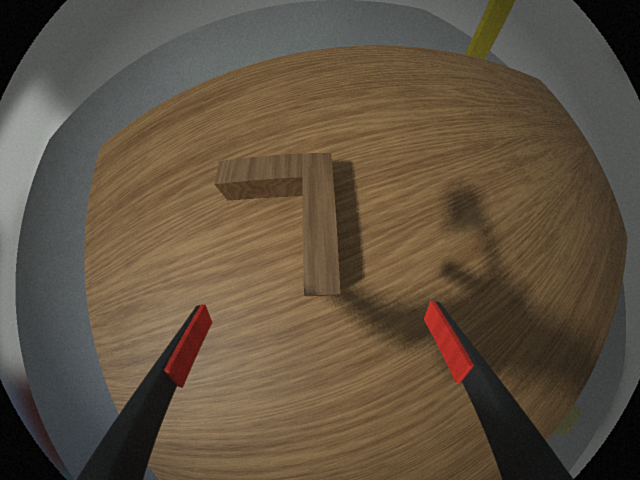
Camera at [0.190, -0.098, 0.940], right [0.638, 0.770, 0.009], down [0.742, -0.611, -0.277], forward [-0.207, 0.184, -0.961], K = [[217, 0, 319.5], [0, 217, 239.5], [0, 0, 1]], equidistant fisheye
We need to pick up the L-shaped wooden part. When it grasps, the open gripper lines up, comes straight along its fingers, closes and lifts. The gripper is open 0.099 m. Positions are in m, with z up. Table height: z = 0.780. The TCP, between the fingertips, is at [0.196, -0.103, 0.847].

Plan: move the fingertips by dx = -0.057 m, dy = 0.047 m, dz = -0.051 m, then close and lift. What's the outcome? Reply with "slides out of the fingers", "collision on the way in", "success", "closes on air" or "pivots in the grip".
success

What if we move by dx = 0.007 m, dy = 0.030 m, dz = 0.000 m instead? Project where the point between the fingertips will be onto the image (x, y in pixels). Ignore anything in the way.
[381, 284]

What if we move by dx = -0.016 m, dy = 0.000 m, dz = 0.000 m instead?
[293, 288]

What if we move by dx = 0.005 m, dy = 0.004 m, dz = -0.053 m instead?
[327, 313]

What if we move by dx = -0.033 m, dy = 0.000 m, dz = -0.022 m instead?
[279, 266]

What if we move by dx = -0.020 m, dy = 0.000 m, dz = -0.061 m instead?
[299, 289]

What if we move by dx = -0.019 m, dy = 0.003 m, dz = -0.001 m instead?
[294, 279]

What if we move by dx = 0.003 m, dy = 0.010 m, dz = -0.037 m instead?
[335, 306]

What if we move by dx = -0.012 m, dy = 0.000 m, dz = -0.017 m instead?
[302, 296]
